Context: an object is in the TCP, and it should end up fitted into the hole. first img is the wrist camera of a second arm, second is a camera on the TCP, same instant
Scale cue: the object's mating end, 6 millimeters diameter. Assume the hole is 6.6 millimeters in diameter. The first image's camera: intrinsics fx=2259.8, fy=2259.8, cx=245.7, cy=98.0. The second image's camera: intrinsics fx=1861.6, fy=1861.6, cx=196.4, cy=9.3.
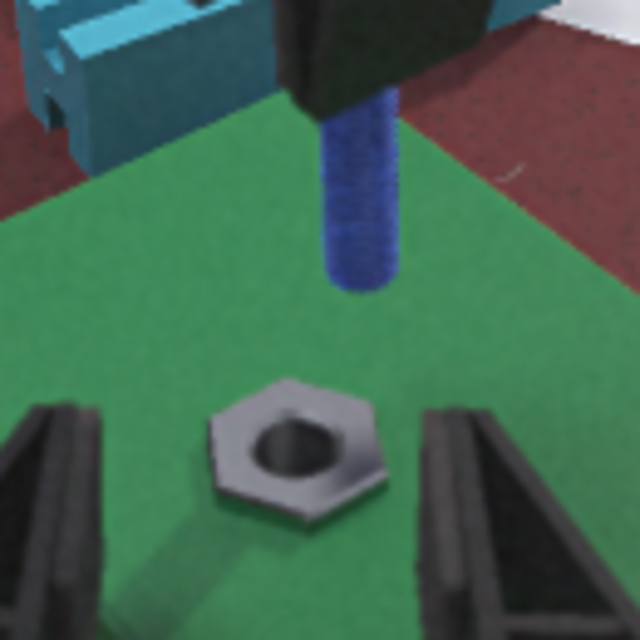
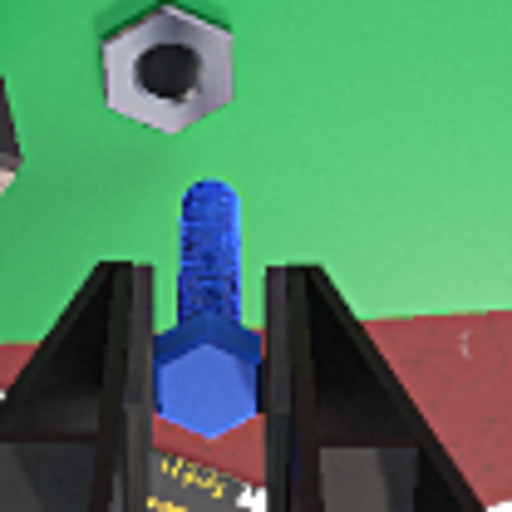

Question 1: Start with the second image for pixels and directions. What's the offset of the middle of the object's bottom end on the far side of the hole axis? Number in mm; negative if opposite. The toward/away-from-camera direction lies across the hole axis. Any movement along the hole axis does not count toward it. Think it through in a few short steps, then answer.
The second image: tip at [210, 203], hole at [169, 73]
The first image: tip at [361, 268], hole at [295, 443]
Let g be the gap along the axis, d the offset away from the second image's camera, and s the offset to the right in the second image
s ≈ 2.6 mm
In the second image it looks 13.6 mm out along the axis: 0.49 g + 0.87 d - 0.01 s = 13.6
In the first image it looks 13.4 mm out along the axis: 0.7 g + 0.45 d + 0.55 s = 13.4
Solving: g = 11.0 mm, d = 9.5 mm
=> 9.5
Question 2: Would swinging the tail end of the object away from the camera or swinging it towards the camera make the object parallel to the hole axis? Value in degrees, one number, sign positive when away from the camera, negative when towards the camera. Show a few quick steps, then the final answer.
If it were straight, the object would be seen about 33° from end-on
It's seen about 29° from end-on
Its tail end leans 33 - 29 = 4° towards the camera, so its tip points away from the camera
=> 4
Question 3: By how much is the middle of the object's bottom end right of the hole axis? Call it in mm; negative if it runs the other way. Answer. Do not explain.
2.6
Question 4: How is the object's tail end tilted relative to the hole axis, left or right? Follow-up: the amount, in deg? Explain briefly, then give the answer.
Tip at [210, 203]
30 mm back along its center line: [208, 372]
If it were straight, that would be at [235, 392]
The difference has a component of 24.1 px left
At about 11.48 px/mm, that's 24.1 / 11.48 = 2.1 mm
Its tail end leans asin(2.1 / 30) = 4° that way, so its tip points right
=> 4° left
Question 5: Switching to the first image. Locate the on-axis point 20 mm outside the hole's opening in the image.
[289, 249]
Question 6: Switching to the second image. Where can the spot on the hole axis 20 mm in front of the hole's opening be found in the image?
[180, 176]
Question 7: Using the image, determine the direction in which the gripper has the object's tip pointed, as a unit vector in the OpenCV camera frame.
[0.01, -0.39, 0.92]
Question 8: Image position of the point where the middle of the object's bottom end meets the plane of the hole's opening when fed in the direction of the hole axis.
[202, 147]
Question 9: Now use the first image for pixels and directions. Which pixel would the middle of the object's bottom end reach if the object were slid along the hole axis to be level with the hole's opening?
[362, 369]
